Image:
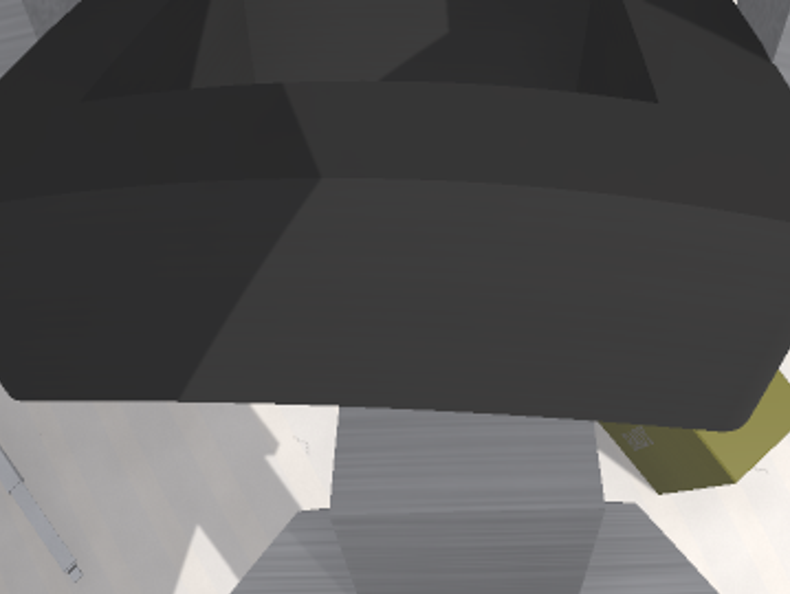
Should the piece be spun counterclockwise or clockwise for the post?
Counterclockwise
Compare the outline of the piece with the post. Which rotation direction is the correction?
Counterclockwise
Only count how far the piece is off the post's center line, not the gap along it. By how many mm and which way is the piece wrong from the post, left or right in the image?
3.8 mm left
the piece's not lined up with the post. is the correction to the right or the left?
to the right
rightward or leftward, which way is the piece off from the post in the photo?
leftward
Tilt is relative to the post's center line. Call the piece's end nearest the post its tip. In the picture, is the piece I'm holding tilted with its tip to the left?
Yes
